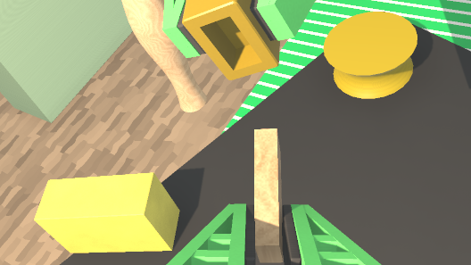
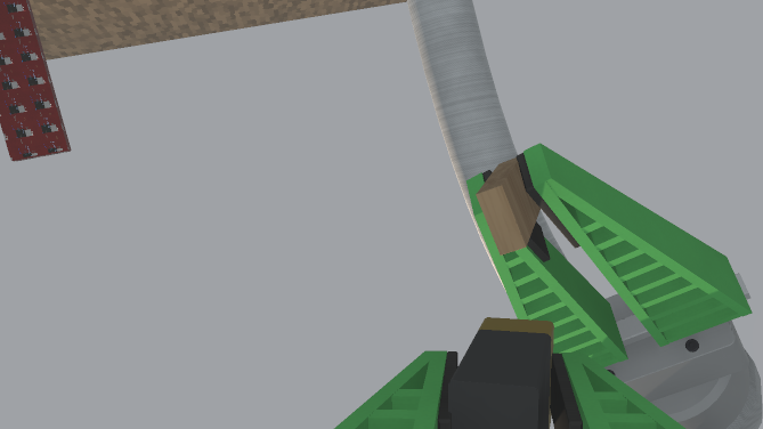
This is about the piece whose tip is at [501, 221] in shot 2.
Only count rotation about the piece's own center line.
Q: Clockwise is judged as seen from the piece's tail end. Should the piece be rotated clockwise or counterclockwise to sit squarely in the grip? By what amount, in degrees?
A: Clockwise, 7 deg
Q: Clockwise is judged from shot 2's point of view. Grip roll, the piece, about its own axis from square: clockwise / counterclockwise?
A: Clockwise
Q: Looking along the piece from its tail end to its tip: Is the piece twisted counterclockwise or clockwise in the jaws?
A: Counterclockwise
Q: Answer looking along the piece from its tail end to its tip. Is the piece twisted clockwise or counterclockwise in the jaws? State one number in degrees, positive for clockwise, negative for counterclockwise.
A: -7
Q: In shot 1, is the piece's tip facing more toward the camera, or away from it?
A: Away
